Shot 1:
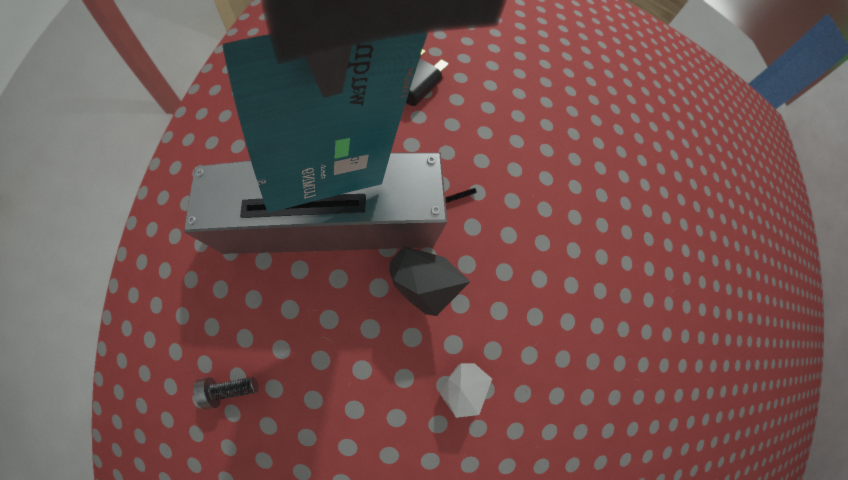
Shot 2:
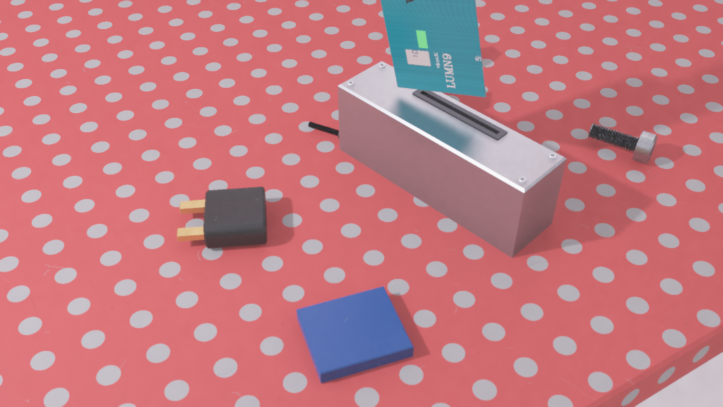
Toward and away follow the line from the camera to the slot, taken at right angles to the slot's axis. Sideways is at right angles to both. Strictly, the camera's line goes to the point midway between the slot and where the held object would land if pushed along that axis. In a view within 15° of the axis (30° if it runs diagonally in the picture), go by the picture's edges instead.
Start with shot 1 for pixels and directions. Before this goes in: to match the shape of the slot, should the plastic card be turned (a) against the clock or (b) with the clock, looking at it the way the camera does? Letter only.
b
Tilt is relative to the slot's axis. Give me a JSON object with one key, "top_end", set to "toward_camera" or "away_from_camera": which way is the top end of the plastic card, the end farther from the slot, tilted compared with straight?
{"top_end": "away_from_camera"}
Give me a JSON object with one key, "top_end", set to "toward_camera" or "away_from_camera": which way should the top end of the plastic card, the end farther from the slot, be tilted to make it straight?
{"top_end": "toward_camera"}
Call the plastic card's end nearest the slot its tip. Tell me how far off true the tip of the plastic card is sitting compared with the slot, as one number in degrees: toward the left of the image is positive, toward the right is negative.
11°
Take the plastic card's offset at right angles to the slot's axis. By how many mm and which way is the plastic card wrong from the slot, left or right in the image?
12.1 mm right
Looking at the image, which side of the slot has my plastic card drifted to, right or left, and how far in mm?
Right, 12.1 mm
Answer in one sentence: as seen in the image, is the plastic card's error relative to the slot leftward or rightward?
Its error is rightward.
